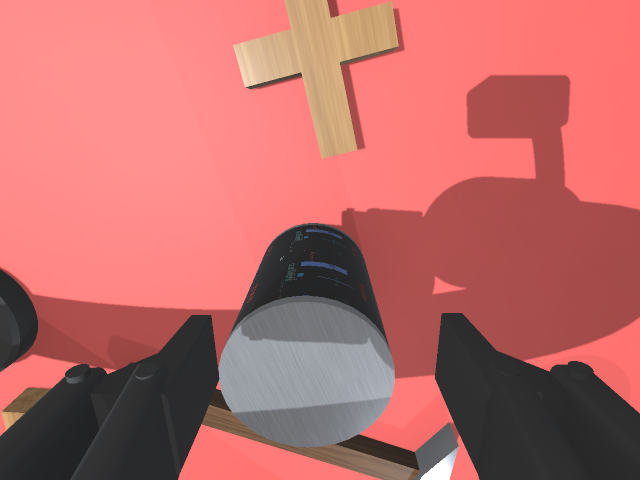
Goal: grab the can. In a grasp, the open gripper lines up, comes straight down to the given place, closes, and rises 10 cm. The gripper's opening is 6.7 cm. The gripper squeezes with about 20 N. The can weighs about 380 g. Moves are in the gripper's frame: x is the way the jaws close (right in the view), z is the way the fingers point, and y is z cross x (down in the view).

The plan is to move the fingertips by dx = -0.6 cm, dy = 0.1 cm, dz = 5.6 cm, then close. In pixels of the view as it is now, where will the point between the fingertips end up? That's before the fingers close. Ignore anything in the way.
(312, 274)

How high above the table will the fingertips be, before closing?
8.6 cm

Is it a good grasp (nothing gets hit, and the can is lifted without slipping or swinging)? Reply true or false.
false

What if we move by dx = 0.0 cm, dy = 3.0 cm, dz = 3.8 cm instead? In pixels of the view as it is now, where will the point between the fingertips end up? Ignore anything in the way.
(326, 354)

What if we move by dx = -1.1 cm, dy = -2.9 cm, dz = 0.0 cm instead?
(286, 258)

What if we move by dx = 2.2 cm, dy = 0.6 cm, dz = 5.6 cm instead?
(374, 283)

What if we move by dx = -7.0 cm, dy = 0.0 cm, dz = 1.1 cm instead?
(117, 328)
